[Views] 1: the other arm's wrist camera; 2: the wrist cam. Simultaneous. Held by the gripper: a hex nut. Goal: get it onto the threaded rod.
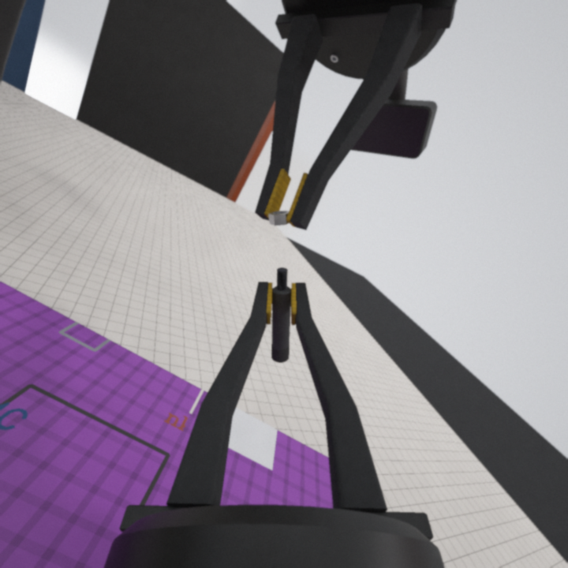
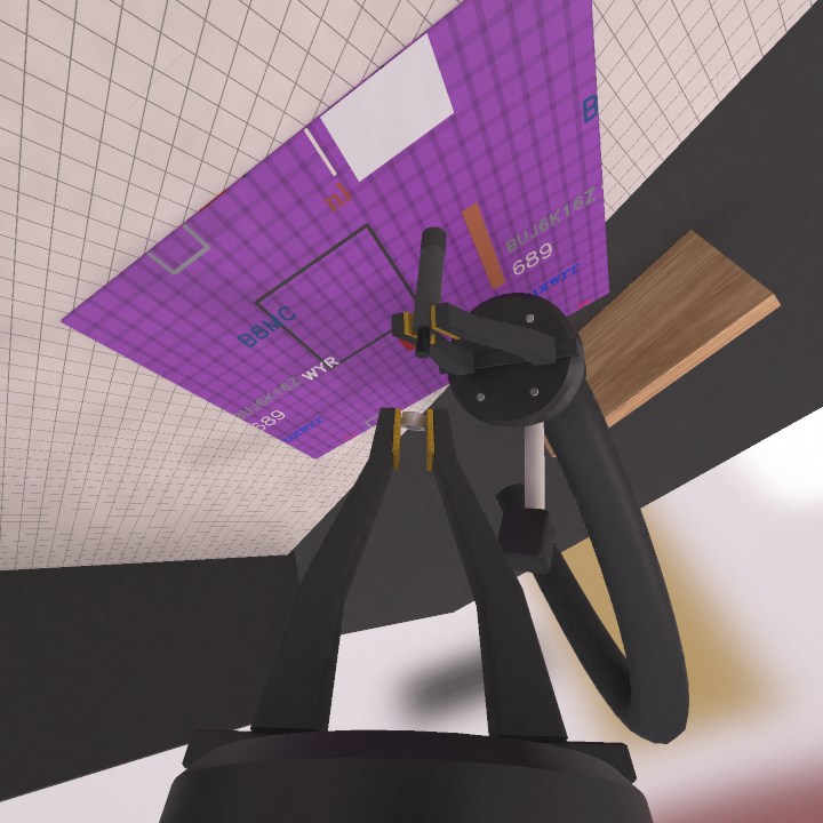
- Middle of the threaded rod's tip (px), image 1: (282, 269)
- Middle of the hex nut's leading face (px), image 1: (280, 223)
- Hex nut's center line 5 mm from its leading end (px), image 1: (279, 212)
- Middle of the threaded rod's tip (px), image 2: (422, 355)
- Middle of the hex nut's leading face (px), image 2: (415, 415)
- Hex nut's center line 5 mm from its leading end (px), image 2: (412, 427)
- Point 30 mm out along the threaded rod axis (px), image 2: (414, 426)
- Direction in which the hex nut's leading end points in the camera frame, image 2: [0.20, -0.95, 0.22]
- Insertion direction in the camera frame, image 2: [0.10, -0.95, 0.28]
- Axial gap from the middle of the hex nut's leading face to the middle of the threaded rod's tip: 0.025 m
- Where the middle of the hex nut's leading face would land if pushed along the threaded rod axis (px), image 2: (421, 357)
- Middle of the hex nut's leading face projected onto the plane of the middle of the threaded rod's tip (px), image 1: (279, 270)

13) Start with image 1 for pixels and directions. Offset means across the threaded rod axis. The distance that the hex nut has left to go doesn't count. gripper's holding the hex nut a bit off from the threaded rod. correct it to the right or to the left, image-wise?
to the right

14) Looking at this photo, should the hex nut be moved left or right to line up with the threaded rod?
It should be moved right.

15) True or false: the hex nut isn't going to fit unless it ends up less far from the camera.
False

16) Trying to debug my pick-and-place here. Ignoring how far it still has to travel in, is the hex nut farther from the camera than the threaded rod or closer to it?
Closer

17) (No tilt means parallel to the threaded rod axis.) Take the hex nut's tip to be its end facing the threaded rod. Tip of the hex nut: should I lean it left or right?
Left.

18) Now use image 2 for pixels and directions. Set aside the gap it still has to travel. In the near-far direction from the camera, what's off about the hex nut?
It's too far from the camera.

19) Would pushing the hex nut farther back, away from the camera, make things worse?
Yes
